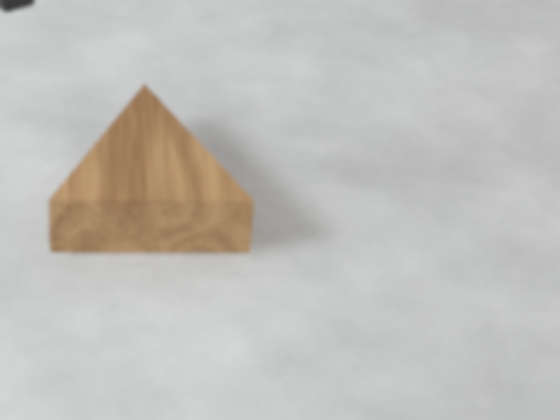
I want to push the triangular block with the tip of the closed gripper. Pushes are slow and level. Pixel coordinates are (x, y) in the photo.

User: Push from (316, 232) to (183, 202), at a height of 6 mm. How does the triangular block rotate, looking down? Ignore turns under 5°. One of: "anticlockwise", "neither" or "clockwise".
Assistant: clockwise
